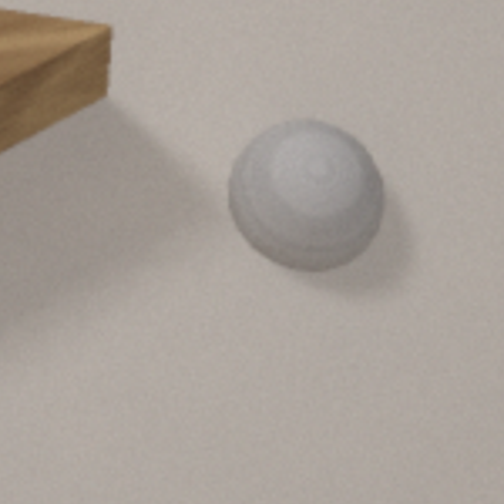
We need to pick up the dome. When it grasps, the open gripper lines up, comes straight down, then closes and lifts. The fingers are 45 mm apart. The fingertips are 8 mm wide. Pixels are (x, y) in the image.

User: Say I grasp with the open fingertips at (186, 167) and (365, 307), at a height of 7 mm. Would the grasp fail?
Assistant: Yes
